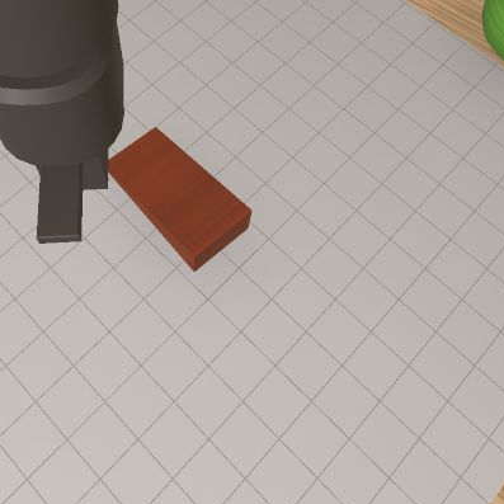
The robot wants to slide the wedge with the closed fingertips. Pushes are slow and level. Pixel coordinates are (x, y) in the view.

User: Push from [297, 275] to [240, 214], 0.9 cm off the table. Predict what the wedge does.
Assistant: It slides, and turns counterclockwise by about 15° (seen from above).
